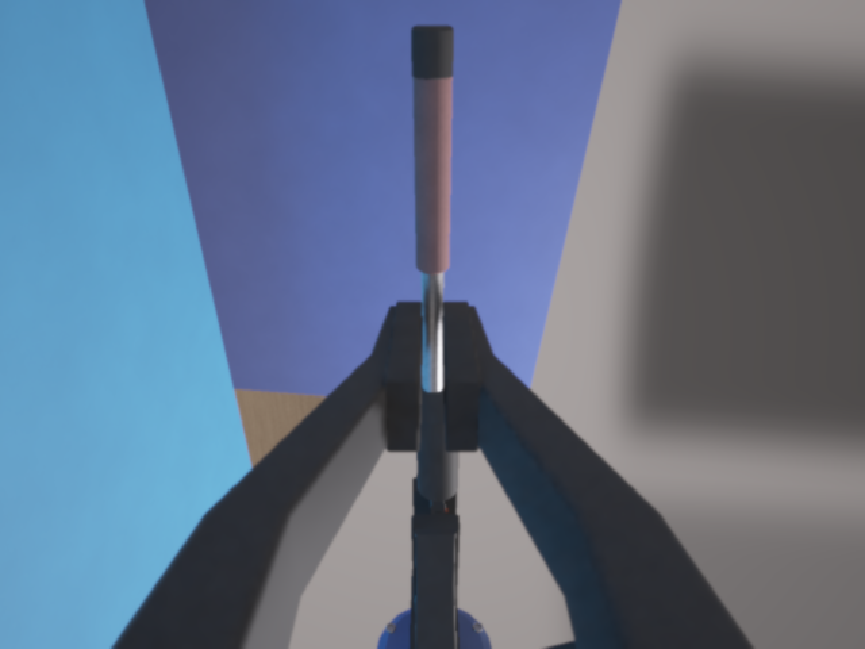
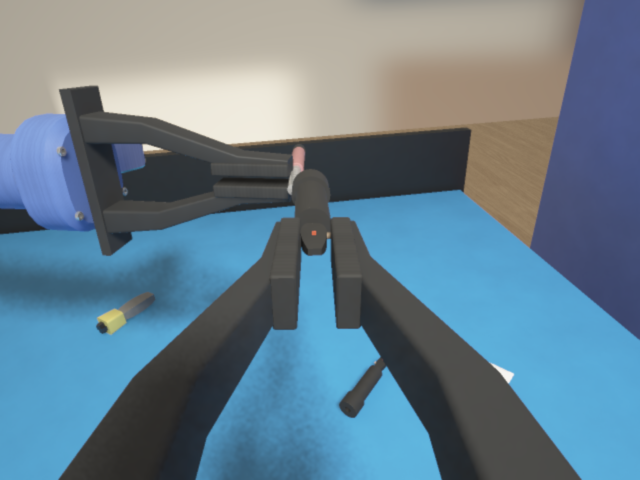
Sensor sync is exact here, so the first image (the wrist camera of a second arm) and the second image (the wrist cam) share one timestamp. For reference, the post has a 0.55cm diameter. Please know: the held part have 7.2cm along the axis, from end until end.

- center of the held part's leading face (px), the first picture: (437,369)
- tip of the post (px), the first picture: (432,386)
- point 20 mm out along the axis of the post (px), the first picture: (432,439)
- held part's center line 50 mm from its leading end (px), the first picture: (437,485)
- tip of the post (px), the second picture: (293,189)
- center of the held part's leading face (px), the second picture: (310,186)
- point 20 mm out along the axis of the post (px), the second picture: (291,203)
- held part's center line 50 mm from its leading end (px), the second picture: (313,226)
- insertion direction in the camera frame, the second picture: [-0.01, -0.42, 0.91]
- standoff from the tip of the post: 0.0004 m
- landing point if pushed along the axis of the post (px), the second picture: (310,186)
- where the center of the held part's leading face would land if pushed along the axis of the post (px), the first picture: (437,368)
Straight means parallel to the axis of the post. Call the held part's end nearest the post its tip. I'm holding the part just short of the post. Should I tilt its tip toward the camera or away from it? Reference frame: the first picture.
Away from the camera.
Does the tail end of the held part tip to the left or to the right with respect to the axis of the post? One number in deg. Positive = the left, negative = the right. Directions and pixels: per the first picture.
0
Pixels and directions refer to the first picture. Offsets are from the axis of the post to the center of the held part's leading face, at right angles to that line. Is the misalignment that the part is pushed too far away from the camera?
Yes
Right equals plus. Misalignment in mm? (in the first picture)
1.3 mm
